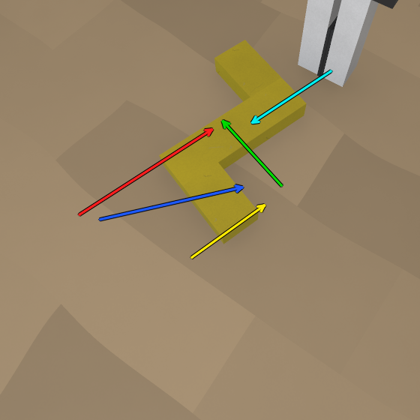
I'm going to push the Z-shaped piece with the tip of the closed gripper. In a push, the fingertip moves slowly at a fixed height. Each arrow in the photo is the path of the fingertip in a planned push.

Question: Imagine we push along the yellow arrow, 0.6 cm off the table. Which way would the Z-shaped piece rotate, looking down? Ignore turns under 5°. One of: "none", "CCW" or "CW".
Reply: CCW
